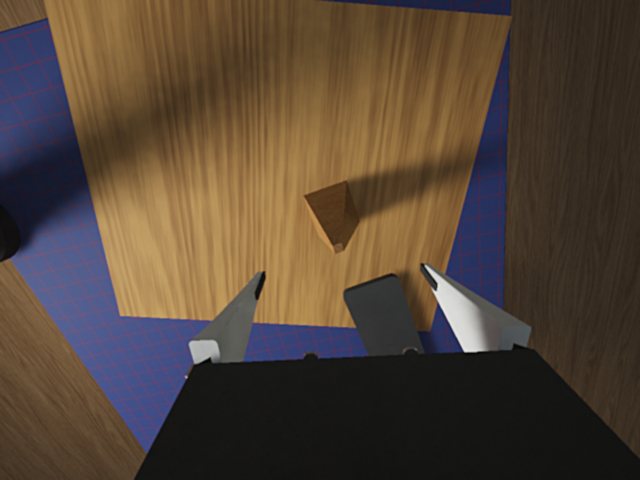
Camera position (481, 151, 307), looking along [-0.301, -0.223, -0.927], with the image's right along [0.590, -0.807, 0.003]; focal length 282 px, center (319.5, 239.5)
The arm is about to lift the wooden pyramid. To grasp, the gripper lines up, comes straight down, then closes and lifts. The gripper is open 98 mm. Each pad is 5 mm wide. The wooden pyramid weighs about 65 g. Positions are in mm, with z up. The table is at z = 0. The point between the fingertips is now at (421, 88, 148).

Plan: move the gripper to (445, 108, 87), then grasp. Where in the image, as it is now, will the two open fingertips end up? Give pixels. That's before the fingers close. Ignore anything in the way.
(275, 202) and (398, 196)

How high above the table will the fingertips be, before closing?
87 mm

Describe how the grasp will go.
The fingers miss it, and close on air.

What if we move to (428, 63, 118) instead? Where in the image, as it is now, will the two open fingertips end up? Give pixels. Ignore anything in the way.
(306, 265) and (438, 258)

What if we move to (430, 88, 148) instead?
(274, 263) and (430, 255)

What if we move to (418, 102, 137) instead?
(248, 258) and (396, 250)

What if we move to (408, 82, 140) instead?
(266, 286) and (410, 279)
